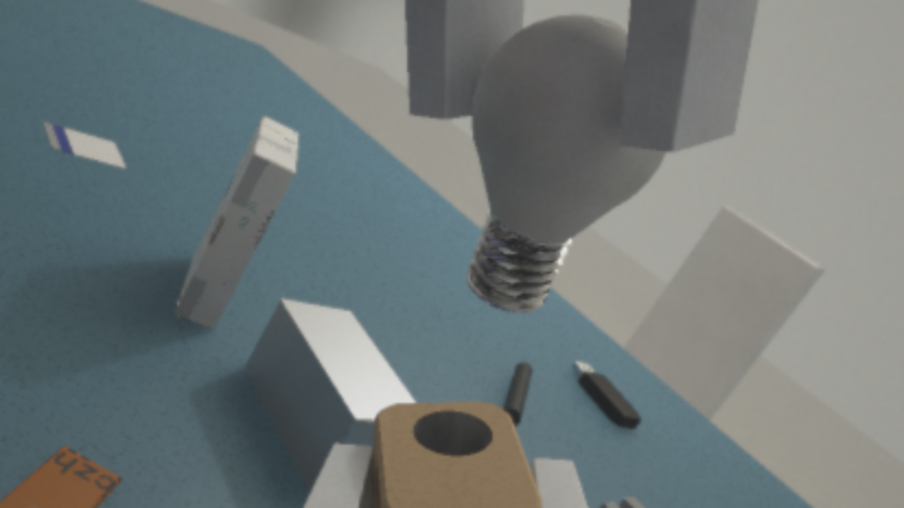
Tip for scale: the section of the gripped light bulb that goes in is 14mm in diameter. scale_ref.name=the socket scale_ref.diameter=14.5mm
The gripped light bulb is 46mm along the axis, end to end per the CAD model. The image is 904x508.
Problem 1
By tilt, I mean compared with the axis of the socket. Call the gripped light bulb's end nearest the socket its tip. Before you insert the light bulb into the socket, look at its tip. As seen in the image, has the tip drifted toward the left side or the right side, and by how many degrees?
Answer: The left side, 13 degrees
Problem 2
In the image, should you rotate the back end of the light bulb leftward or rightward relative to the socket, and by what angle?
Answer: Leftward, 13°
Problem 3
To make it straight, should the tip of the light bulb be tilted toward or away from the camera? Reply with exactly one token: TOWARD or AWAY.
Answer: TOWARD
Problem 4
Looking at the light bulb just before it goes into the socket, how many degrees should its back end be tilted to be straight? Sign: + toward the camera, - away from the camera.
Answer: -10°
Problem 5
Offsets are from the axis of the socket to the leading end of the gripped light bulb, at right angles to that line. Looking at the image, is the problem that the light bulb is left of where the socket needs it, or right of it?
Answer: It's right of it.
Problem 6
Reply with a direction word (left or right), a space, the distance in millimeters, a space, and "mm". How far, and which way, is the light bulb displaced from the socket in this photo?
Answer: right 6.5 mm
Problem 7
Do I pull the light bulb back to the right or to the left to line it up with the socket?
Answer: left
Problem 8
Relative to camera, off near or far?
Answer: Near
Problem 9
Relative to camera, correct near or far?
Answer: Far
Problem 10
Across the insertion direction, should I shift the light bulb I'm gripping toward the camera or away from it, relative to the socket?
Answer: I should shift it away from the camera.
